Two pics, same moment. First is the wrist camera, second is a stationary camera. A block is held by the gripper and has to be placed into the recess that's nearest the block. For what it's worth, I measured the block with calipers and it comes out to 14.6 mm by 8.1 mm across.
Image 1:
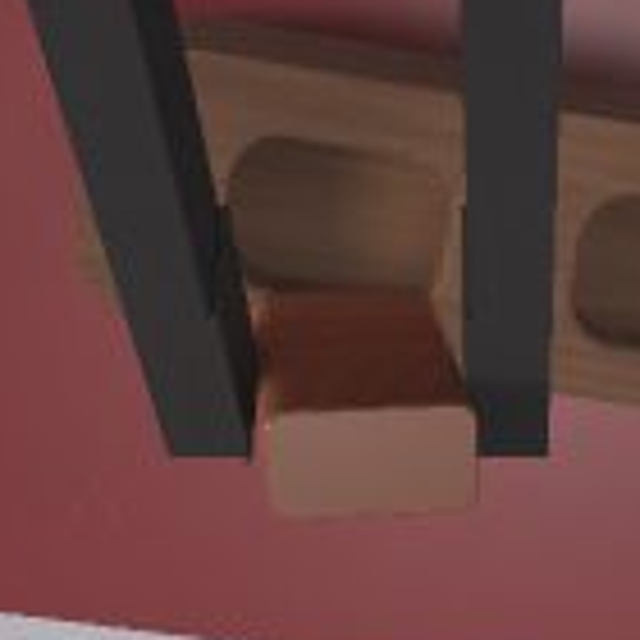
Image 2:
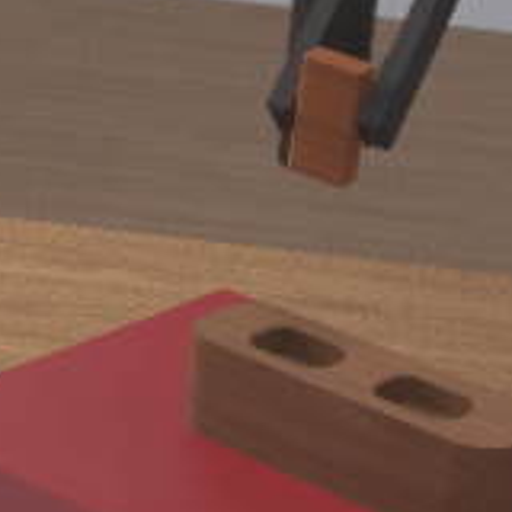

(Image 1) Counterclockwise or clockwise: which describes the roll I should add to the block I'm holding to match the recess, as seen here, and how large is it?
Clockwise, 10°.
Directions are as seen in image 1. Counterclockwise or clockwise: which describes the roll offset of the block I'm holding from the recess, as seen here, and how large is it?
Counterclockwise, 10°.
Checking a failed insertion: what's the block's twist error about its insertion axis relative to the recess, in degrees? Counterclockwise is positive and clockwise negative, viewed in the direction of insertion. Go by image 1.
10°
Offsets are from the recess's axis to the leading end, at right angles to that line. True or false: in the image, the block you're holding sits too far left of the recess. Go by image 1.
False
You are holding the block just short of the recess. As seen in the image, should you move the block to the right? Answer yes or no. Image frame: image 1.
No
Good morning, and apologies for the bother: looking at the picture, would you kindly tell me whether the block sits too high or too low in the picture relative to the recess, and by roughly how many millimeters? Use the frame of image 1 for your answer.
Too high, by 1 mm
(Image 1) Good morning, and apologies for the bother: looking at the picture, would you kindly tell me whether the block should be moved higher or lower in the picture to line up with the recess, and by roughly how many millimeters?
Lower, by 1 mm
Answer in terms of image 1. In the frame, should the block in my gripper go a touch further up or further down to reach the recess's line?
down
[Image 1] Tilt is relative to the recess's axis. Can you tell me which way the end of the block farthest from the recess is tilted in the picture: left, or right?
Right
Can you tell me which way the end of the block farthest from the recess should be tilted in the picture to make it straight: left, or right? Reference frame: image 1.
Left
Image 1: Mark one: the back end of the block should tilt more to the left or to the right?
left
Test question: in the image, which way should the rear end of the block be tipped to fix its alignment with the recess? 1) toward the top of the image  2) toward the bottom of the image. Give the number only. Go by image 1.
1
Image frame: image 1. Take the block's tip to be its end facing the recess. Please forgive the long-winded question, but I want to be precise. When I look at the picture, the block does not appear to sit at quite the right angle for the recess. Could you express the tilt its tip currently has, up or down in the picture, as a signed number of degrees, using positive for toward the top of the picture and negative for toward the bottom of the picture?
+2°
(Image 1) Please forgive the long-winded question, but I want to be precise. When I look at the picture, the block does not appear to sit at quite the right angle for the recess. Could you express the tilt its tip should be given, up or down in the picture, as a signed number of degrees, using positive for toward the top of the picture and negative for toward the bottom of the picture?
-2°
